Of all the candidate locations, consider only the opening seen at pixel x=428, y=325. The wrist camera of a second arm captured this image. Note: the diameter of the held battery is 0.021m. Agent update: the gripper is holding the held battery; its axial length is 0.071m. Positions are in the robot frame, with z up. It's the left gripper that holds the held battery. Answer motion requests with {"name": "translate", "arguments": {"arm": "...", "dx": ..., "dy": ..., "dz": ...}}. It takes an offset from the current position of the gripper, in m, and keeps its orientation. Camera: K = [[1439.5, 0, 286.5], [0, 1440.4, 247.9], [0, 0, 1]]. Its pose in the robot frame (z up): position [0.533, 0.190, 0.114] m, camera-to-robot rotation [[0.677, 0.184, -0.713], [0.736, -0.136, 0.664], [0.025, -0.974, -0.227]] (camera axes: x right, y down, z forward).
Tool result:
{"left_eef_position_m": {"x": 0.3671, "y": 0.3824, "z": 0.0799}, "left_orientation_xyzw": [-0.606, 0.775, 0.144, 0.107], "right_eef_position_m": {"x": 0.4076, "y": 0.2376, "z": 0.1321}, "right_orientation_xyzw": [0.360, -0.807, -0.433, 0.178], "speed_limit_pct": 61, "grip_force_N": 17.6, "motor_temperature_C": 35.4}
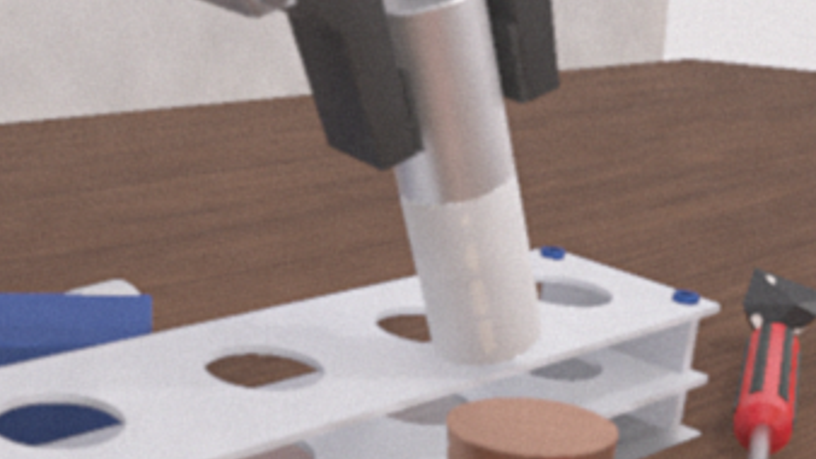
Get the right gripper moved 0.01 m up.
{"name": "translate", "arguments": {"arm": "right", "dx": 0.0000, "dy": 0.0000, "dz": 0.0100}}

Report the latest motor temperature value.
35.4 C
